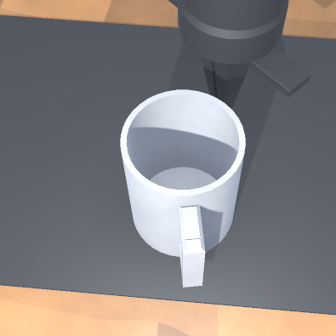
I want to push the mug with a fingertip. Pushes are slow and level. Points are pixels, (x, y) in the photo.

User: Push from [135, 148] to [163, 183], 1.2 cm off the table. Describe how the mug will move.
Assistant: It slides along with almost no turn.
